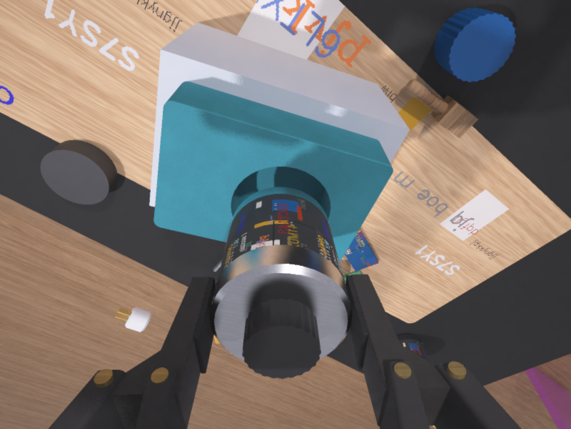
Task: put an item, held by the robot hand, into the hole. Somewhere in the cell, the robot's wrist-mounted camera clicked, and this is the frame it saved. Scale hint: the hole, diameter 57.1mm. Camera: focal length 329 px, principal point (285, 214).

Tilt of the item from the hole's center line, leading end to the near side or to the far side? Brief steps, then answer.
If it were straight, the item would be seen about 41° from end-on
It's seen about 31° from end-on
Its rear end leans 41 - 31 = 10° to the near side, so its leading end points to the far side
Answer: Far side
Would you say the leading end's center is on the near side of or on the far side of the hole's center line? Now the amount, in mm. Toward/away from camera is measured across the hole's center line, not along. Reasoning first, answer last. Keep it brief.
Leading end at (280, 229), hole at (280, 210)
Gap along the axis ≈ 15.1 mm
Pushed straight in, it lands at (280, 212)
Its miss has a component of 2.5 px to the far side
Scale that way ≈ 1.38 px/mm
Offset = 2.5 / 1.38 = 1.8 mm
Answer: 1.8 mm to the far side
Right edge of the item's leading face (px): (324, 230)
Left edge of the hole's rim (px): (231, 208)
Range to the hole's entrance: 18.8 cm
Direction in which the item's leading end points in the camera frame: [-0.02, -0.48, 0.88]
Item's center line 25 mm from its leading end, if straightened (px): (279, 263)
